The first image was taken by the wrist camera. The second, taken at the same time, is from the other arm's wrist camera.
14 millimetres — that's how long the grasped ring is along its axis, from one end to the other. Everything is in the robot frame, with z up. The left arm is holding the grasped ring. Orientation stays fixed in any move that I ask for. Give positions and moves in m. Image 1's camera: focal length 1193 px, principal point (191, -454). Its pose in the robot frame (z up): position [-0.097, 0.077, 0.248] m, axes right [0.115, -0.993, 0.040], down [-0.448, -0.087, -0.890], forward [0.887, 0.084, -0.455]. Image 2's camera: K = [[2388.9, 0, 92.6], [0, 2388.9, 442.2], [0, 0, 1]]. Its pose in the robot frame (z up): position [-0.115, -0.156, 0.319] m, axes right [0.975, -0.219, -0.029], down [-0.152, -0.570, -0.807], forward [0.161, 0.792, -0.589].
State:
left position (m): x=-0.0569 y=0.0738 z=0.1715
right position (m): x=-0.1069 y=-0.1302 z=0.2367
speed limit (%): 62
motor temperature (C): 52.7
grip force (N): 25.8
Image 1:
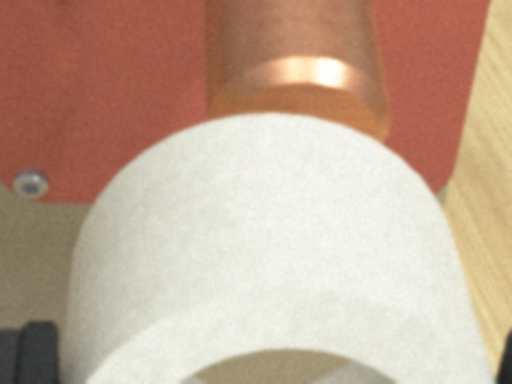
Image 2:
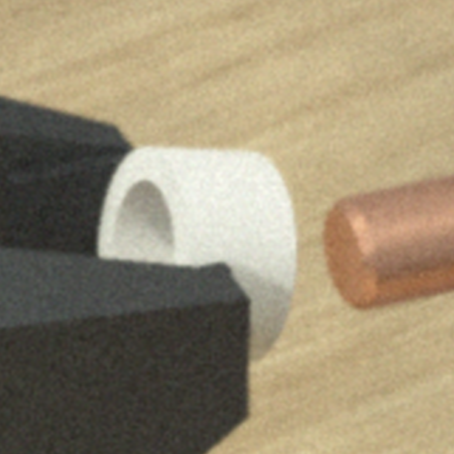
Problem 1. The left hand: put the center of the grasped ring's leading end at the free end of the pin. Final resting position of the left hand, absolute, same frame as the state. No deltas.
x=-0.0458 y=0.0718 z=0.1712
